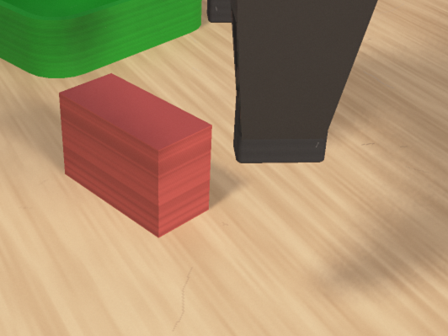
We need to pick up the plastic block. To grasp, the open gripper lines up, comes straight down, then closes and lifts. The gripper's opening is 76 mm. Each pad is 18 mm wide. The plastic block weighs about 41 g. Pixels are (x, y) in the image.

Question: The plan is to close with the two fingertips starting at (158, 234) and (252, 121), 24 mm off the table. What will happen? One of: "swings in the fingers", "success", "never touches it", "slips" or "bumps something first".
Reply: slips
